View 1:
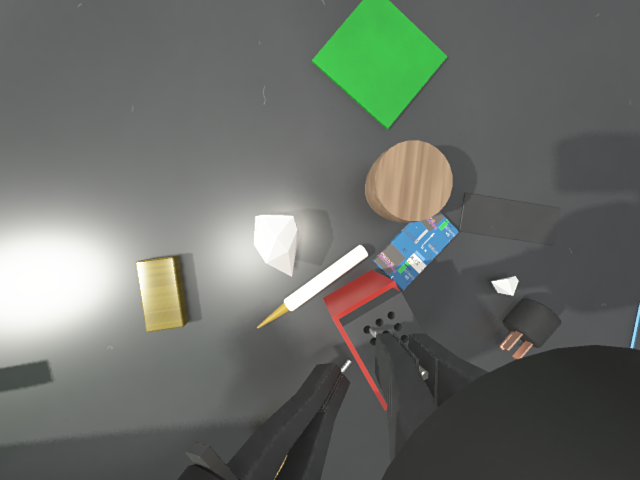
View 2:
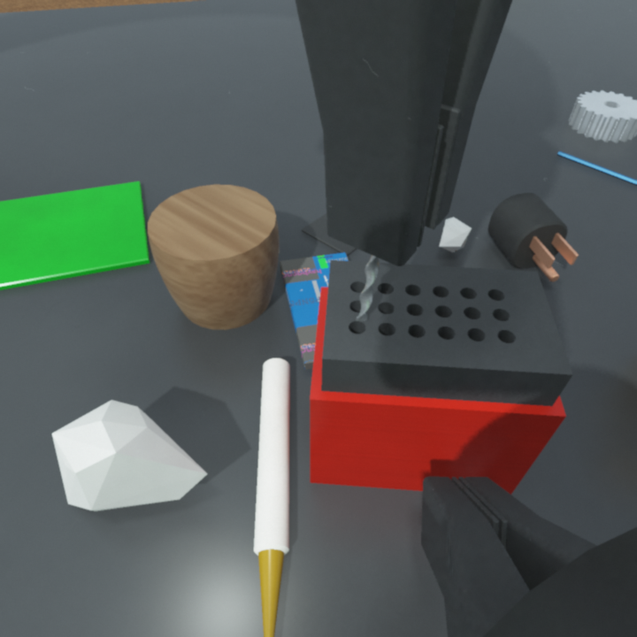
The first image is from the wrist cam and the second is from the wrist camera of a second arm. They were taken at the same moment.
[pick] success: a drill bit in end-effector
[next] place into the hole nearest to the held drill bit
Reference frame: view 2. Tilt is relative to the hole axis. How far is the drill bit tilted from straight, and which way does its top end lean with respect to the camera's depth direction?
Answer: 7 degrees, top end away from the camera
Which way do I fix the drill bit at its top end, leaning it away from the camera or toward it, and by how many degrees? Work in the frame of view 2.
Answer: Toward the camera, 7°
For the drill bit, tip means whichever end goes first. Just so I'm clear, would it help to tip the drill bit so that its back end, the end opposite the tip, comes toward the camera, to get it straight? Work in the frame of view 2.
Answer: Yes
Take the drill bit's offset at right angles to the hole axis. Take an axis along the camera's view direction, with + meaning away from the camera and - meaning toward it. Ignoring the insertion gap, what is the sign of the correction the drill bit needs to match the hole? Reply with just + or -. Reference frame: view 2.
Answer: -
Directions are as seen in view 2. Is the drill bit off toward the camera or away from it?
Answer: away
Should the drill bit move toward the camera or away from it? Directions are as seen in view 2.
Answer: toward
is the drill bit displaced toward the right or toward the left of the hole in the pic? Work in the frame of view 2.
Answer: toward the right
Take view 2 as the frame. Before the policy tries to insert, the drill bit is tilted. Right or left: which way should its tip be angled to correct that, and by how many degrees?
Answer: Right, 4 degrees
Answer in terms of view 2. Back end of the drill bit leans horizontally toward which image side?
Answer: Right
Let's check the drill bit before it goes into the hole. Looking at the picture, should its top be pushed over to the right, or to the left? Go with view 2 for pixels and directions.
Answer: Left
